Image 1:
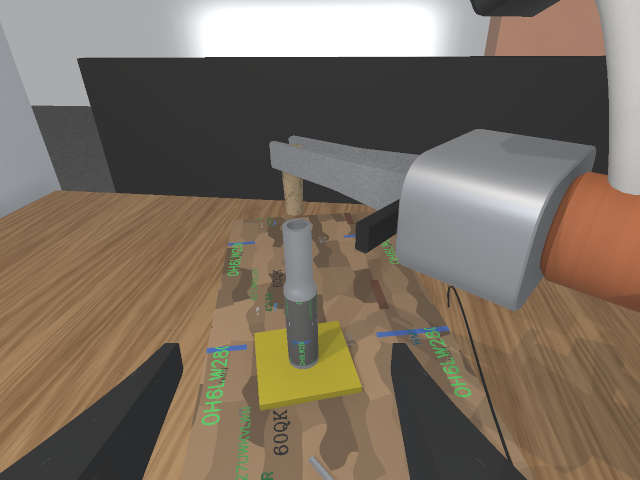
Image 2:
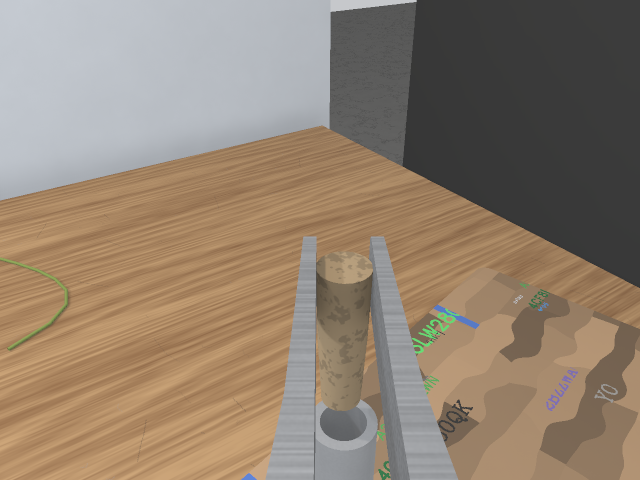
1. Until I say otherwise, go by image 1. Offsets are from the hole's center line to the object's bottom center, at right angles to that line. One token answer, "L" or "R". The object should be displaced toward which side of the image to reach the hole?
R
